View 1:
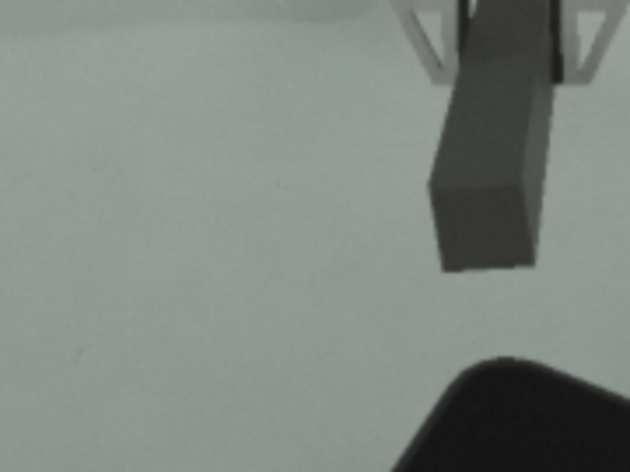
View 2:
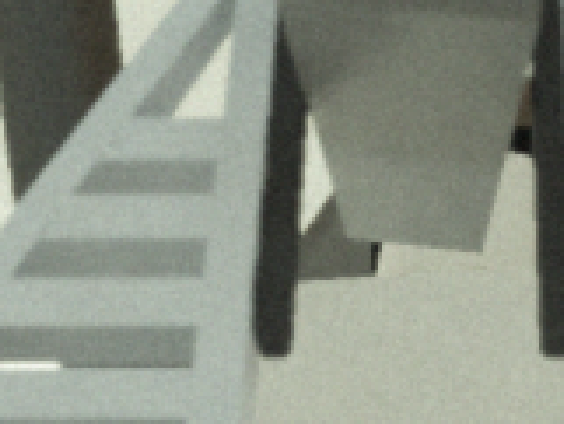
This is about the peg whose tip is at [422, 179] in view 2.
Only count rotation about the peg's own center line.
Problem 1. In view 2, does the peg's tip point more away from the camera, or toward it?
Away

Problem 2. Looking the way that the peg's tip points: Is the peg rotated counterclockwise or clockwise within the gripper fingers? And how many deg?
6° clockwise

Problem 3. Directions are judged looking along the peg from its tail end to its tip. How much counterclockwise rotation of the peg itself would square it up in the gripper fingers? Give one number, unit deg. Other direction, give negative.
6

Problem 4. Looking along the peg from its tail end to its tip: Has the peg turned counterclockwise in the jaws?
No
